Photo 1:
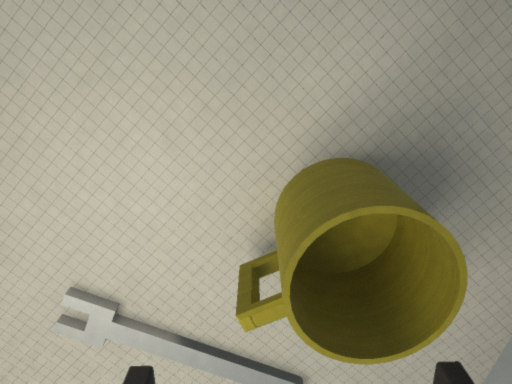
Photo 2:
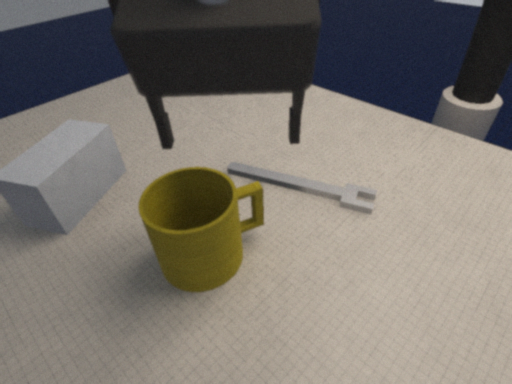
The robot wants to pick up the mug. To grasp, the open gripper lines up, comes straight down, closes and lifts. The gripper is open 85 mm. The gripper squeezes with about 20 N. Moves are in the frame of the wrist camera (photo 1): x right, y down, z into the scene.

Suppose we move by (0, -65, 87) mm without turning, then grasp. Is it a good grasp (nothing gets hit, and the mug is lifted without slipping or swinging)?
No
